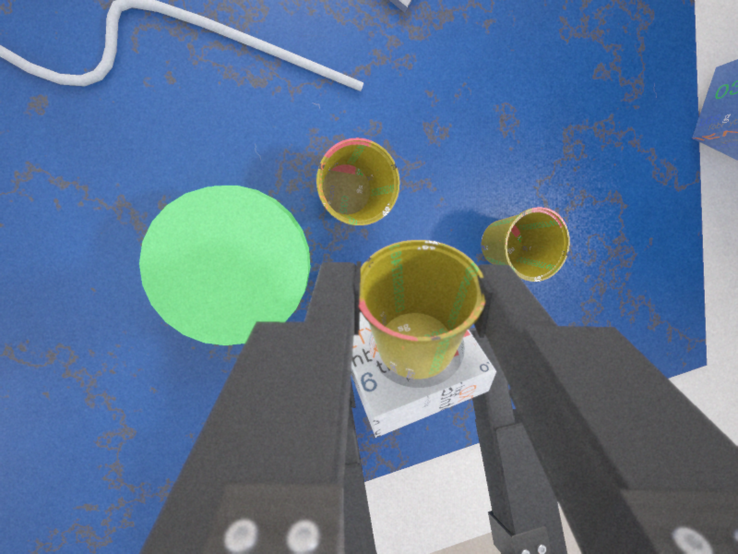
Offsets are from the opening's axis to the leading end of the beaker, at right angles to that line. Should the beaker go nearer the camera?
No
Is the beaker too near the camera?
Yes
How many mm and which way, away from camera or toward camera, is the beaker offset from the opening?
6.6 mm toward the camera.
